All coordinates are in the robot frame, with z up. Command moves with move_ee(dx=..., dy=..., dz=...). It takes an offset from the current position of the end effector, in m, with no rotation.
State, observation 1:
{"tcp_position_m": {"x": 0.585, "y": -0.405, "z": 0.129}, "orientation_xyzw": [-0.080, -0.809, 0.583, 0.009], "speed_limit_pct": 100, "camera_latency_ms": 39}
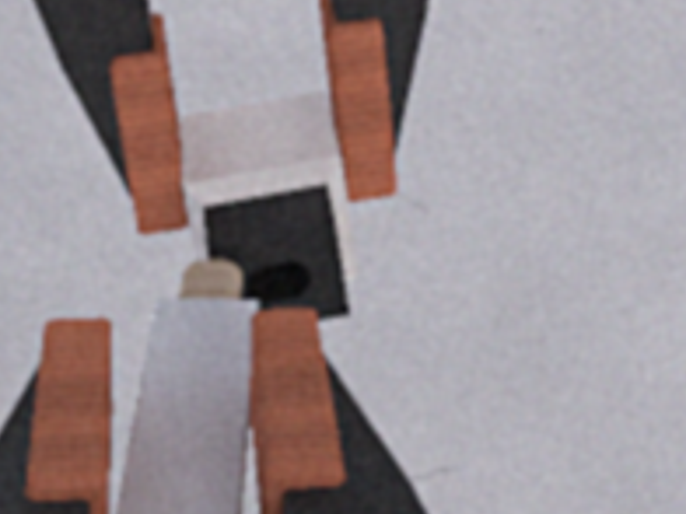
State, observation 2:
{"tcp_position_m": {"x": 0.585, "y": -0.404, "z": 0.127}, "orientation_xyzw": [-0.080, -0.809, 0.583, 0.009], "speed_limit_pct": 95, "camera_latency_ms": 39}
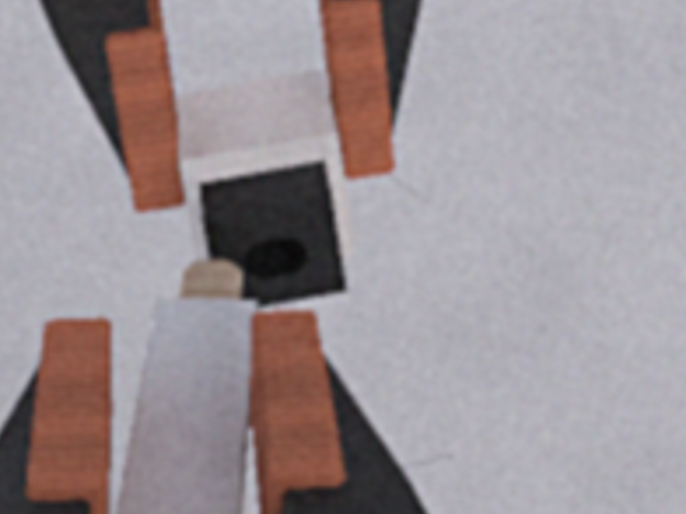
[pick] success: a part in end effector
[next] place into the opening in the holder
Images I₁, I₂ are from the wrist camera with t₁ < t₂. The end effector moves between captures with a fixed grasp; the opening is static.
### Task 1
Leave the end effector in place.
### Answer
move_ee(dx=0.000, dy=0.000, dz=0.000)
